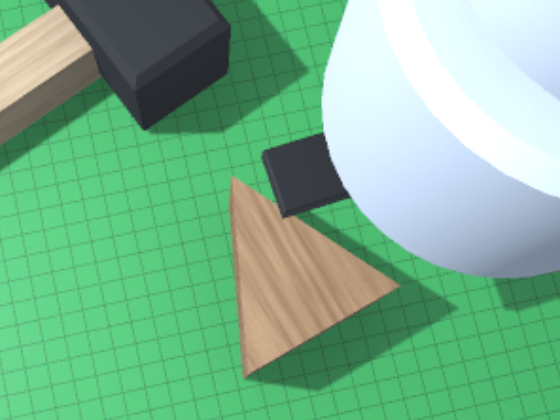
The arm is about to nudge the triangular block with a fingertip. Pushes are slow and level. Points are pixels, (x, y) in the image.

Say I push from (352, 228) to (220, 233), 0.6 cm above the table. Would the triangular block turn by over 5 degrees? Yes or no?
Yes
